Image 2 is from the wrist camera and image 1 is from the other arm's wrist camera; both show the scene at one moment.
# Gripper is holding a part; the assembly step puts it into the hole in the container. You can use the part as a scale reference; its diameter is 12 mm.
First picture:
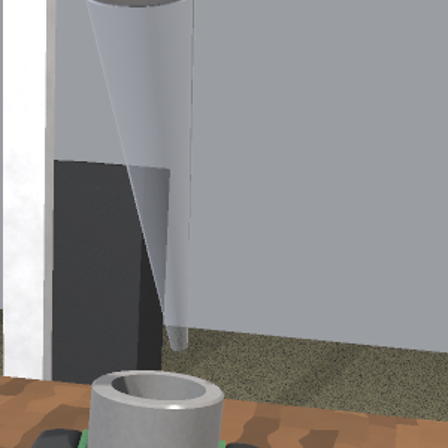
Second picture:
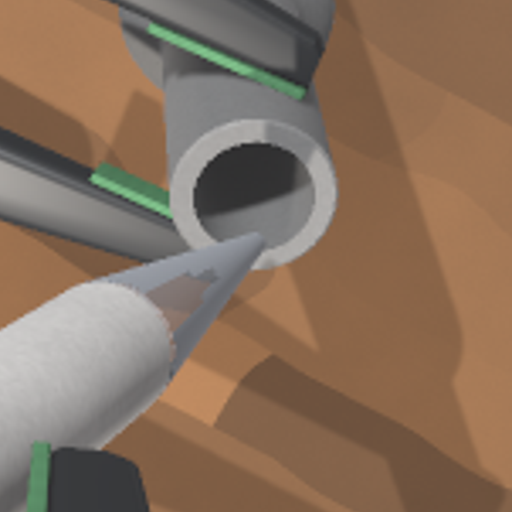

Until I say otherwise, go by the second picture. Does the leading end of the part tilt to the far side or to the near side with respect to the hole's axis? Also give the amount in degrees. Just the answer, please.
20 degrees to the far side
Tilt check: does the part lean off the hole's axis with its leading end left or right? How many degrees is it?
16 degrees right
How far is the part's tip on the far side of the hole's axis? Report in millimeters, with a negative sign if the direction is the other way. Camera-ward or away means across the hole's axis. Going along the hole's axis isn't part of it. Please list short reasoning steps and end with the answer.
The second picture: leading end at (255, 243), hole at (254, 198)
The first picture: leading end at (179, 346), hole at (159, 386)
Let g be the gap along the axis, d the offset away from the second picture's camera, and s the offset to the right in the second picture
s ≈ -0.6 mm
In the second picture it looks 4.9 mm out along the axis: 0.46 g + 0.89 d = 4.9
In the first picture it looks 6.1 mm out along the axis: 0.96 g + 0.12 d + 0.24 s = 6.1
Solving: g = 6.2 mm, d = 2.3 mm
Final answer: 2.3
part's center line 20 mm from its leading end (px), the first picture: (165, 223)
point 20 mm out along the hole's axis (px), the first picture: (171, 250)
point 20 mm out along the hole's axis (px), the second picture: (267, 287)
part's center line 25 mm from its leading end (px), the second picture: (187, 291)
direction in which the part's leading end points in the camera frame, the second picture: [0.26, -0.18, 0.95]
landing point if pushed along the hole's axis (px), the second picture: (251, 217)
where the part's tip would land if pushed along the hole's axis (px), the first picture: (175, 387)
